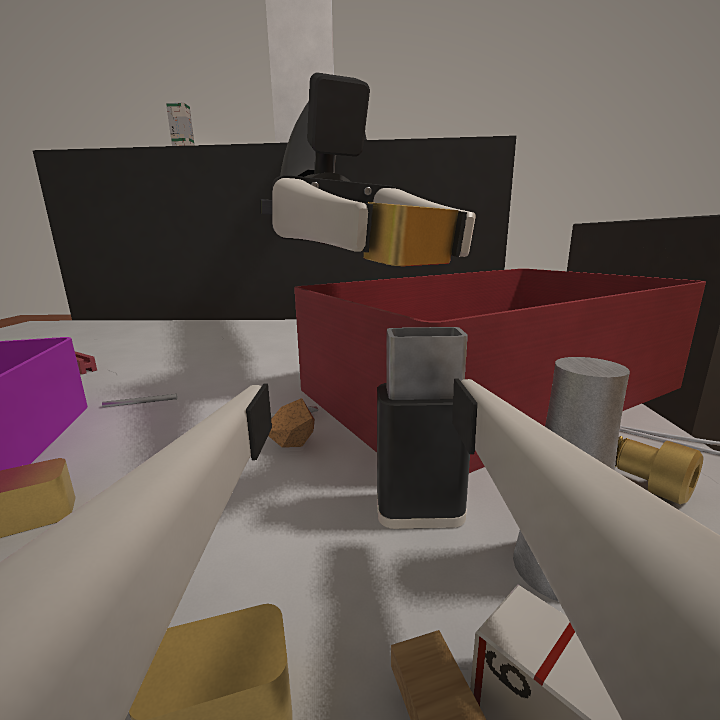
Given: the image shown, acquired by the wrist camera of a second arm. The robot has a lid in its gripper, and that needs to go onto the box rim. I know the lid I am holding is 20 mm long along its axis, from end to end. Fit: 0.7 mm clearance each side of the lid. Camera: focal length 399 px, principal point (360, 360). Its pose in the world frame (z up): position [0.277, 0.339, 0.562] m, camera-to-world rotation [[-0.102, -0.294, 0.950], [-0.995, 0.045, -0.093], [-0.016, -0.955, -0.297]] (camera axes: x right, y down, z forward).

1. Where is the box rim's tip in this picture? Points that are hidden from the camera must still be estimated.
(425, 331)
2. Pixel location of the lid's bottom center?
(407, 260)
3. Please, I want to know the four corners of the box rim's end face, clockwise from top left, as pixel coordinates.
(386, 328), (458, 326), (469, 336), (389, 337)
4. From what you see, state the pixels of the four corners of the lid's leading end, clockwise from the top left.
(357, 257), (416, 255), (454, 263), (396, 266)
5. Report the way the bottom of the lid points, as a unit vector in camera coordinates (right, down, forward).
[-0.08, 0.92, 0.38]
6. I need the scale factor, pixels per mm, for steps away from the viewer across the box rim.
0.6
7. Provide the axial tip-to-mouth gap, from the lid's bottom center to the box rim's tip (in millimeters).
25
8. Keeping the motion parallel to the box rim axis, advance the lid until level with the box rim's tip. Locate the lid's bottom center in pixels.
(406, 323)
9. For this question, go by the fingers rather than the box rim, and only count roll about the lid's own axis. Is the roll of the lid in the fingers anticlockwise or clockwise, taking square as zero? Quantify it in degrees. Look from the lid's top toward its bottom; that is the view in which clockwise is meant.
24° anticlockwise
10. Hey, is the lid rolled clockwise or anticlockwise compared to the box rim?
Anticlockwise
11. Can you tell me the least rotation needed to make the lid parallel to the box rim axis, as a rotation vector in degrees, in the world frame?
[-5, 6, 0]
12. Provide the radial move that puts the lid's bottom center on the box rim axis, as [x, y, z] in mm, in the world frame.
[-15.7, -4.1, 0.0]
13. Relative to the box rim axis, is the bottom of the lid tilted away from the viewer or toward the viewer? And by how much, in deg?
4° away
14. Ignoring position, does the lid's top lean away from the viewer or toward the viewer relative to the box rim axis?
Toward
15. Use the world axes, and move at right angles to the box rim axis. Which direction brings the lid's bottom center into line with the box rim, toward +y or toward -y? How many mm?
4 mm -y
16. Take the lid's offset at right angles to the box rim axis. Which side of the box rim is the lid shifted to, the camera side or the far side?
The far side, 14 mm.
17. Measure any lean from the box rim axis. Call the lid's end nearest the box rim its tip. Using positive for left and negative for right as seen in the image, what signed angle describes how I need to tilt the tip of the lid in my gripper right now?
-6°
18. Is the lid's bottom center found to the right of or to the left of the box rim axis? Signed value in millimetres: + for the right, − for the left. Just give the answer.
-8
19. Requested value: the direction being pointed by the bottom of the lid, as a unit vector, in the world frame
[0.10, 0.09, -0.99]
